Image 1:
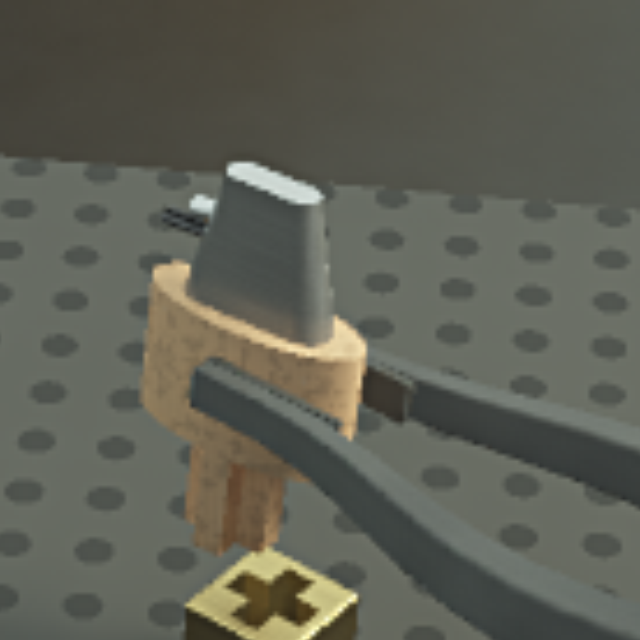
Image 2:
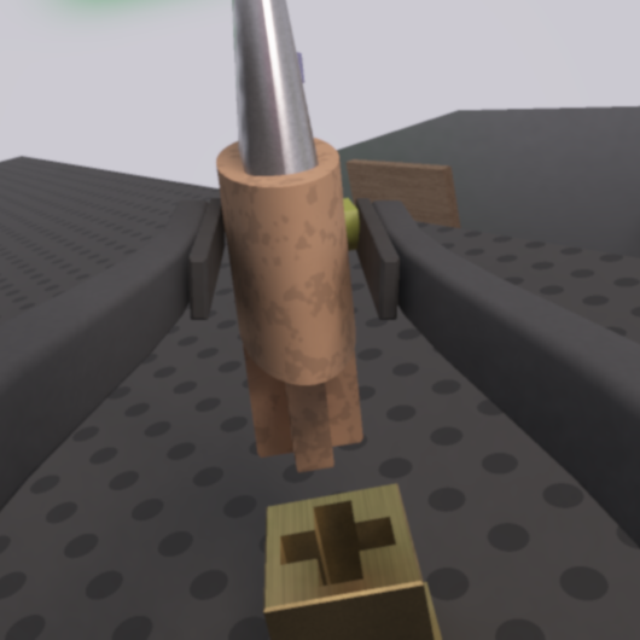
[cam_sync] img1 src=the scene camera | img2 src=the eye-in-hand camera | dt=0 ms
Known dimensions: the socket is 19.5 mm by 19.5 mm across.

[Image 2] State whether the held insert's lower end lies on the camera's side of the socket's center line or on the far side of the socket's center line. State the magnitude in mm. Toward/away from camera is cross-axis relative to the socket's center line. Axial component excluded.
Far side, 10 mm
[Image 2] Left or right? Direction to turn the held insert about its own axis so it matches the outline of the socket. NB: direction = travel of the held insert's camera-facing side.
Left
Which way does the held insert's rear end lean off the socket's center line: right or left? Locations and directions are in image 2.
Right
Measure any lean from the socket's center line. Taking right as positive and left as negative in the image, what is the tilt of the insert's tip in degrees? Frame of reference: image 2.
-5°
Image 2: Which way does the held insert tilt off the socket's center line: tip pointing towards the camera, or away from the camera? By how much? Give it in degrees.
Away, 1°
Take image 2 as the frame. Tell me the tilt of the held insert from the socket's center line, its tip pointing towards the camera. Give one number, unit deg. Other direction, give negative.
-1
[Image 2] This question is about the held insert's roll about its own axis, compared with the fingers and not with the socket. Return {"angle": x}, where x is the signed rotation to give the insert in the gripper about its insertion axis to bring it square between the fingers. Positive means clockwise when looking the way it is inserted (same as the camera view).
{"angle": 5}
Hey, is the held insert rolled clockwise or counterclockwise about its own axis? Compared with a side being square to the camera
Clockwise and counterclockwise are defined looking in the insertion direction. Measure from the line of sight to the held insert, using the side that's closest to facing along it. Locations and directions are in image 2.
Counterclockwise
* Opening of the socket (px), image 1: [272, 598]
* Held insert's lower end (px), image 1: [230, 531]
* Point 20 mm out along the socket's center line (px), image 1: [276, 521]
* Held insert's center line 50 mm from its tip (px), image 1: [257, 320]
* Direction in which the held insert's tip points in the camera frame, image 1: [-0.08, 0.79, 0.60]
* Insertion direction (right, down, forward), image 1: [-0.02, 0.76, 0.65]
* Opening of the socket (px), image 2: [336, 540]
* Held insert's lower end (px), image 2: [308, 440]
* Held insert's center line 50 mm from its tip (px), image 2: [276, 167]
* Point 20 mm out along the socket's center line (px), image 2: [313, 436]
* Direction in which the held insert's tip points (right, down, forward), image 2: [0.11, 0.96, 0.25]
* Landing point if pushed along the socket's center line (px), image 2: [323, 504]
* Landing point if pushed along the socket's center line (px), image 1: [228, 581]
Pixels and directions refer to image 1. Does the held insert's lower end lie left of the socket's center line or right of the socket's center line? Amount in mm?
Left, 9 mm
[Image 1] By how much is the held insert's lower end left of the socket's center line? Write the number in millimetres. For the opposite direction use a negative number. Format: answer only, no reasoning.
9
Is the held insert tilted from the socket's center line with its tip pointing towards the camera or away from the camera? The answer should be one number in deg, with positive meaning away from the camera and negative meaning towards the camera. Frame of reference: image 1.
-4
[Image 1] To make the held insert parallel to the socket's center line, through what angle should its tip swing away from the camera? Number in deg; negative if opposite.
4
